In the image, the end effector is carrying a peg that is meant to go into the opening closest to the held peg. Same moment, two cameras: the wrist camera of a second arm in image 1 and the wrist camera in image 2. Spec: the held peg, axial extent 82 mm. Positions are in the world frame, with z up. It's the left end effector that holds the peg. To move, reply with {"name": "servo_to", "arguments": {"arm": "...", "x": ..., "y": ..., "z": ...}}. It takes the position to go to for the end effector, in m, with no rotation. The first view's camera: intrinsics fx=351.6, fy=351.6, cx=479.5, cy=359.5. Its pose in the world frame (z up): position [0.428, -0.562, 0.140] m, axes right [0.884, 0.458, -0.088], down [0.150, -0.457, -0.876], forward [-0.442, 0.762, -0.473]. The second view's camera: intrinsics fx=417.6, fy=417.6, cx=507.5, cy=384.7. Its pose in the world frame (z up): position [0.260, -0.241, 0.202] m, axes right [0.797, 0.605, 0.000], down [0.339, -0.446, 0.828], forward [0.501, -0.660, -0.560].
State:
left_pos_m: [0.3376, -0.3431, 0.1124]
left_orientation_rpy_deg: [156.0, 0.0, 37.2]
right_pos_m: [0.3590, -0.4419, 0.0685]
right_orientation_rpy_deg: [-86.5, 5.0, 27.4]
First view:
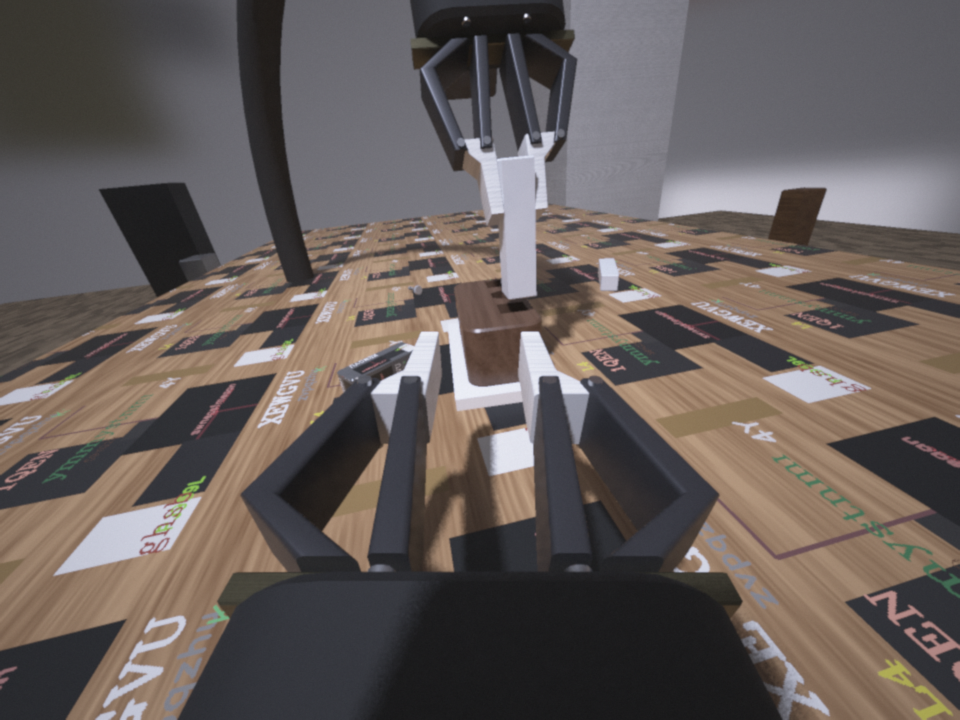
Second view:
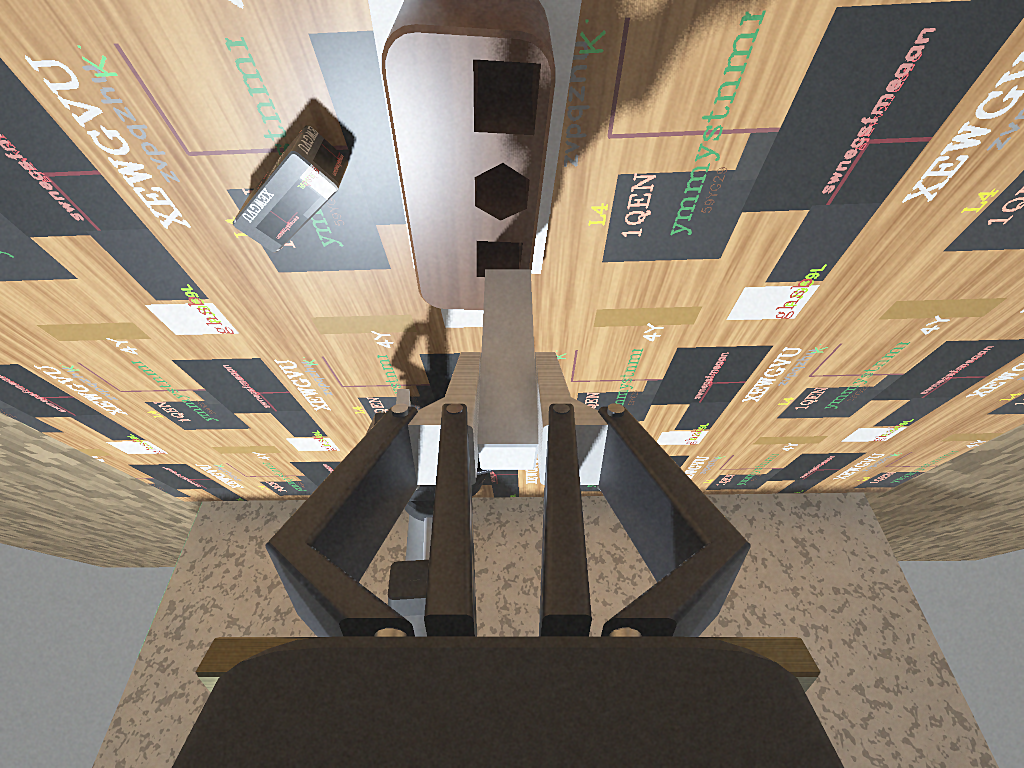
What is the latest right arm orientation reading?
[-86.5, 5.0, 27.4]

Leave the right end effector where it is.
{"name": "servo_to", "arguments": {"arm": "right", "x": 0.3590, "y": -0.4419, "z": 0.0685}}
